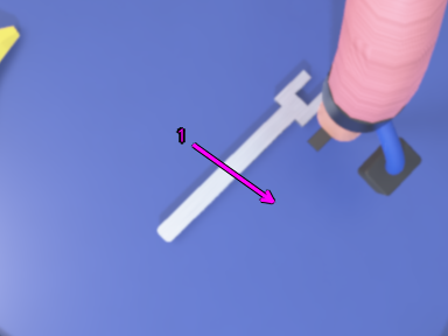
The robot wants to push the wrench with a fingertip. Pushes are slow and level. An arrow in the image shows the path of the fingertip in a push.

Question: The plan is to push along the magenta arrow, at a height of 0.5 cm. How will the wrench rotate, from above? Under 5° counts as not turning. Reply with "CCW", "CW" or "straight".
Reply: CCW
